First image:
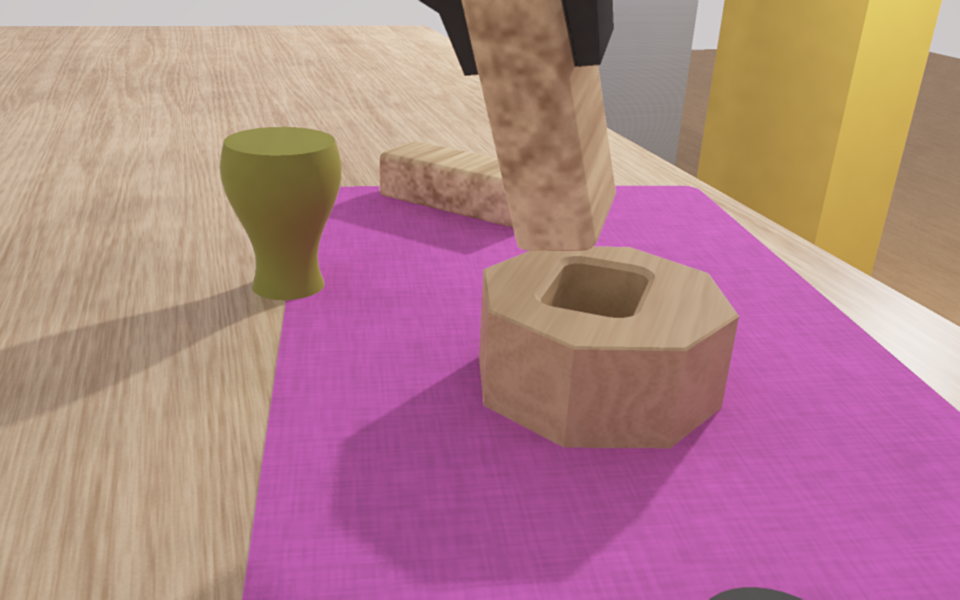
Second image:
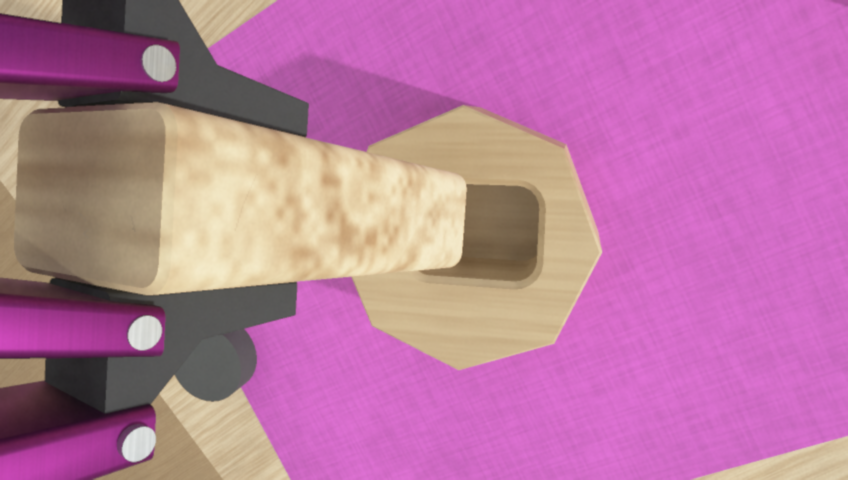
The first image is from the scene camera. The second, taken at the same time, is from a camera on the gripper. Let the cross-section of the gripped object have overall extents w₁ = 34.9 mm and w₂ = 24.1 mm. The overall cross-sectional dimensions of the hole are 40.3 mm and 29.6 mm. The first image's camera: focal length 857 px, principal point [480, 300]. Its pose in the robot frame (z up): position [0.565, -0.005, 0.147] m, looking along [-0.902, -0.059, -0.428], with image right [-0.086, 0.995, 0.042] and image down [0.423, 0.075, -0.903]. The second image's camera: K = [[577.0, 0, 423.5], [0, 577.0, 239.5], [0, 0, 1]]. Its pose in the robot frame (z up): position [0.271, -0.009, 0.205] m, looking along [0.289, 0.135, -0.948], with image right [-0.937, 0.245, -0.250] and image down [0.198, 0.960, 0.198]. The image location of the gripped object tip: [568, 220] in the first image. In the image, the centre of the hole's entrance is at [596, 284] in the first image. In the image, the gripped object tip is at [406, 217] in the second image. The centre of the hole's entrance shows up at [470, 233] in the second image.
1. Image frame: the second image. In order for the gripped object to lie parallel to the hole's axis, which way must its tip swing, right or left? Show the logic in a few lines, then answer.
Tip at [406, 217]
50 mm back along its center line: [273, 207]
If it were straight, that would be at [330, 260]
The difference has a component of 60.7 px left
At about 4.89 px/mm, that's 60.7 / 4.89 = 12.4 mm
Its back end leans asin(12.4 / 50) = 14° that way, so its tip points right
Answer: left

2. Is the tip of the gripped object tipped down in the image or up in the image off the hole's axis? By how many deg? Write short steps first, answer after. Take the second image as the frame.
Tip at [406, 217]
50 mm back along its center line: [273, 207]
If it were straight, that would be at [330, 260]
The difference has a component of 47.2 px up in the image
At about 5.24 px/mm, that's 47.2 / 5.24 = 9.0 mm
Its back end leans asin(9.0 / 50) = 10° that way, so its tip points down in the image
Answer: down, 10°

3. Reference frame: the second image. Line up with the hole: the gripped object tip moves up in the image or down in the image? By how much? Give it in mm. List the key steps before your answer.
Tip at [406, 217], hole at [470, 233]
Gap along the axis ≈ 25.2 mm
Pushed straight in, it lands at [429, 204]
Its miss has a component of 27.4 px up in the image
Scale that way ≈ 3.22 px/mm
Offset = 27.4 / 3.22 = 8.5 mm
Answer: down, 8.5 mm
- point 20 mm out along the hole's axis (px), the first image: [603, 226]
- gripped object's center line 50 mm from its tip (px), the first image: [539, 62]
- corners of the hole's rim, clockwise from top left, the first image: [568, 255], [652, 270], [630, 318], [535, 300]
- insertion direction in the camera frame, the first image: [-0.04, 0.90, 0.43]
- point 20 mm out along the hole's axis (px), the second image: [457, 247]
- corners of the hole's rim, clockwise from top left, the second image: [407, 182], [539, 187], [535, 284], [407, 275]
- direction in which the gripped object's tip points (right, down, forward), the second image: [0.48, 0.00, 0.88]
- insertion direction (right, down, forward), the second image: [0.25, -0.20, 0.95]
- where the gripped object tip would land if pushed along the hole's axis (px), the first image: [561, 295]
